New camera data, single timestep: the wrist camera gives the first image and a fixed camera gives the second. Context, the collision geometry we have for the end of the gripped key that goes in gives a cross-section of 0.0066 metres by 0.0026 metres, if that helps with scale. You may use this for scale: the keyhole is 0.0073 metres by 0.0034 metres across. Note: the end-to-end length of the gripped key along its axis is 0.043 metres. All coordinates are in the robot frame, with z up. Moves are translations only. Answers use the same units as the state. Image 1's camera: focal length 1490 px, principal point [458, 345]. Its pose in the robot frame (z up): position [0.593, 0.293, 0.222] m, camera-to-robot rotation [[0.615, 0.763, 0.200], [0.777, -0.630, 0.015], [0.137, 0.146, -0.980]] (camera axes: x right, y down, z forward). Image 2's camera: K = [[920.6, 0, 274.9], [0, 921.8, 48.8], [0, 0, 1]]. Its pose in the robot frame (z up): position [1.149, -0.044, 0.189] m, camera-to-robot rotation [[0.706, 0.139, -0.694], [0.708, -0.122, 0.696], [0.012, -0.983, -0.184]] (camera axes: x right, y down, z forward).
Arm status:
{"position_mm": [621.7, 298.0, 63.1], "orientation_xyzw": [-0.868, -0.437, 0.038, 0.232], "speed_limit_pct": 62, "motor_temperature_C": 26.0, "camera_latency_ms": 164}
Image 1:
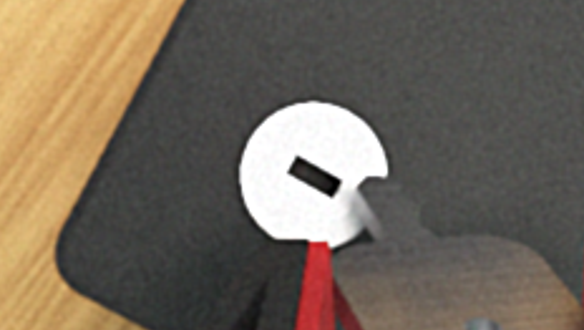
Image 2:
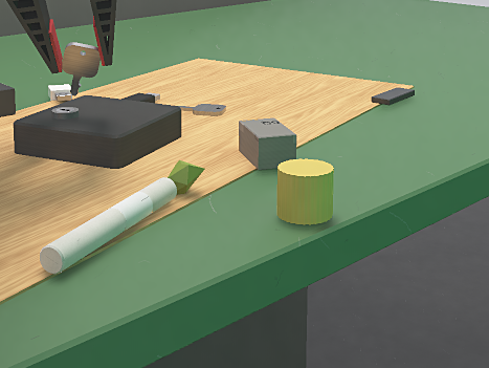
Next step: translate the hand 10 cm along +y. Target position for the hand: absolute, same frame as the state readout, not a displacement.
[621.7, 398.0, 63.1]

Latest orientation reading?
[-0.868, -0.437, 0.038, 0.232]

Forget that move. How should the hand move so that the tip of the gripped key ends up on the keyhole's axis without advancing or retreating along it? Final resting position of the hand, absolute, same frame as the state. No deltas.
[617.3, 293.1, 63.1]
